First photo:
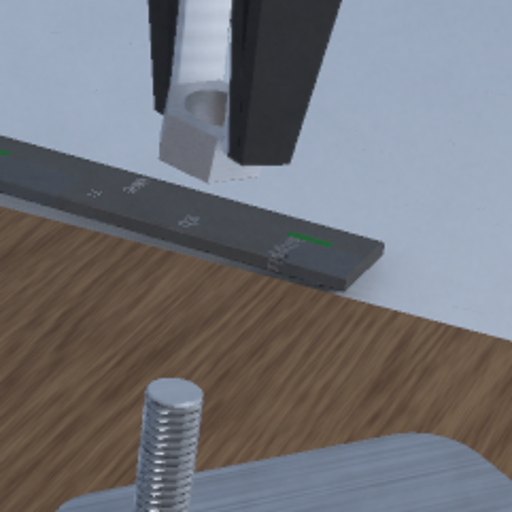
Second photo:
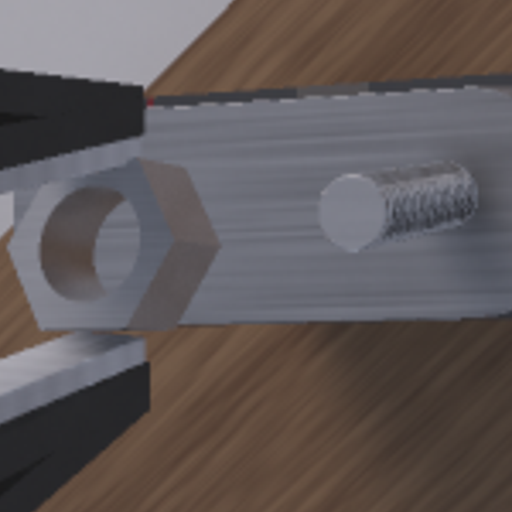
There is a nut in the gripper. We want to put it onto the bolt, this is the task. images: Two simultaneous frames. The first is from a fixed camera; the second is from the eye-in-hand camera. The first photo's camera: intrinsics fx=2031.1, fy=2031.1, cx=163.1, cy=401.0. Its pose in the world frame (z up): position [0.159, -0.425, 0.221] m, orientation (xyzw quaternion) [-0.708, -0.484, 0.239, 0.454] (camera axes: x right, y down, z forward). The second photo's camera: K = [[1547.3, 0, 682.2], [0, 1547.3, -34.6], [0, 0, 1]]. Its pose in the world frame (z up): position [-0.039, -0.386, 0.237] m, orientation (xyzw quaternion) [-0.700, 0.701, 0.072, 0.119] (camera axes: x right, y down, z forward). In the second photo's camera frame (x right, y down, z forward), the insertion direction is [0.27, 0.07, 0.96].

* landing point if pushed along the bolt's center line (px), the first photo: [181, 389]
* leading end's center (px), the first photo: [209, 154]
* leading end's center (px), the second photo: [141, 249]
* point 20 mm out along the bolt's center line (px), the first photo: [190, 255]
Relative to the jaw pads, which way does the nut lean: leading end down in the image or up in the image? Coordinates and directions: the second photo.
down
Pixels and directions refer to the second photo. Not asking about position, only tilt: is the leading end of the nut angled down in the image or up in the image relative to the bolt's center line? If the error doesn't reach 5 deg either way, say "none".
down
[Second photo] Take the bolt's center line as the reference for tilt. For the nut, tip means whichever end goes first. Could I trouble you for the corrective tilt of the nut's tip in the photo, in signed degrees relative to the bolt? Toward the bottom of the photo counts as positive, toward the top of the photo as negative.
-10°
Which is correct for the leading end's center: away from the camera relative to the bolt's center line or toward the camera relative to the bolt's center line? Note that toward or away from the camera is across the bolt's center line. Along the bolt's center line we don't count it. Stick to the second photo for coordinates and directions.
away
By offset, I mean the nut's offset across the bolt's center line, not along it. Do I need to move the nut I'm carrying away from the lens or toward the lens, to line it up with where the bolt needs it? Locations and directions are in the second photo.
I need to move it toward the lens.
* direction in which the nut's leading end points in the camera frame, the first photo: [-0.17, 0.78, 0.60]
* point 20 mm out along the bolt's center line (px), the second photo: [245, 232]
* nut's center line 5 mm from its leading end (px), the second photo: [103, 245]
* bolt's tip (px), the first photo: [174, 390]
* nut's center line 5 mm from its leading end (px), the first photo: [216, 120]
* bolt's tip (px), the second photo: [351, 212]
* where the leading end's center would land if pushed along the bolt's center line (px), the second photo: [343, 212]
